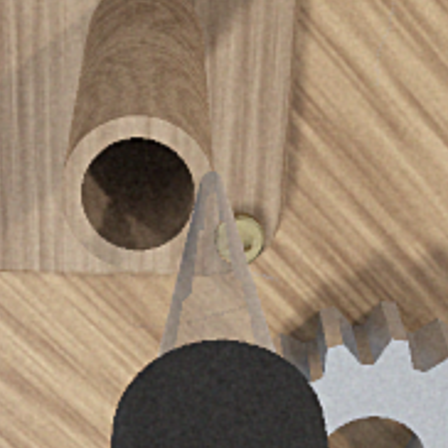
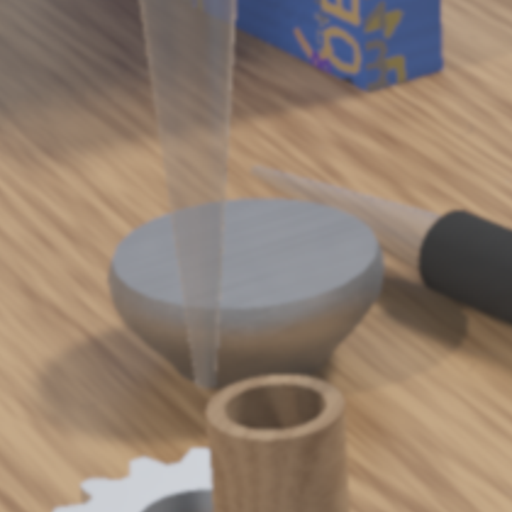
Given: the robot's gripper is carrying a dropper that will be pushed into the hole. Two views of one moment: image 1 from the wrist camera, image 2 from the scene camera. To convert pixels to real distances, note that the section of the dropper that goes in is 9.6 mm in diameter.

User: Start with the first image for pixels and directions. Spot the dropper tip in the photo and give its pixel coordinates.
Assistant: (211, 182)

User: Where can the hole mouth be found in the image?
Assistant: (138, 195)

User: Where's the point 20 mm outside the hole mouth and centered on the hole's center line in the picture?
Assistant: (134, 280)

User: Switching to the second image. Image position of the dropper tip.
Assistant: (205, 384)

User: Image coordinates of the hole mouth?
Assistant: (275, 406)

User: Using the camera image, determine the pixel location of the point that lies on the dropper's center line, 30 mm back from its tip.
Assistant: (192, 101)

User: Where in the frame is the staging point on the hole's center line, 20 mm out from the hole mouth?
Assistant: (264, 224)

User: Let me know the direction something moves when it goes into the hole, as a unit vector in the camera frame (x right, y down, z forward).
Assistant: [-0.01, 0.92, 0.39]

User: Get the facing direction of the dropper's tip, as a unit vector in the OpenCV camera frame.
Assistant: [-0.03, 0.93, 0.37]

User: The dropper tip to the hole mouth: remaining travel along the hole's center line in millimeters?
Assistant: 3 mm

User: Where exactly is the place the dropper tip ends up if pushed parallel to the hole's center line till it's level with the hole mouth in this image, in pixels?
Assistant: (207, 410)

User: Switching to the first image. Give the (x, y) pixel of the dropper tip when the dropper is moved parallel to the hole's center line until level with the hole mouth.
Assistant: (210, 171)

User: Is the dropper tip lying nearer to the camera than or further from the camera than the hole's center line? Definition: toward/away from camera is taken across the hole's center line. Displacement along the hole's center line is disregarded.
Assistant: nearer

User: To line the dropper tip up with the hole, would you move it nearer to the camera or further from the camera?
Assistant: further

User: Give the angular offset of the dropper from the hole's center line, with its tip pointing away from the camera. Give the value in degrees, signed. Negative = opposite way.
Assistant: -1

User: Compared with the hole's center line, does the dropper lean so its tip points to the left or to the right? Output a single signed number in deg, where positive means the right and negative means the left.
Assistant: +1

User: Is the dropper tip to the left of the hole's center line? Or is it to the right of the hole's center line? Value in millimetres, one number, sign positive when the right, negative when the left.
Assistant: +6

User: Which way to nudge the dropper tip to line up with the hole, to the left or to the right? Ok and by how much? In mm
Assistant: left, 6 mm
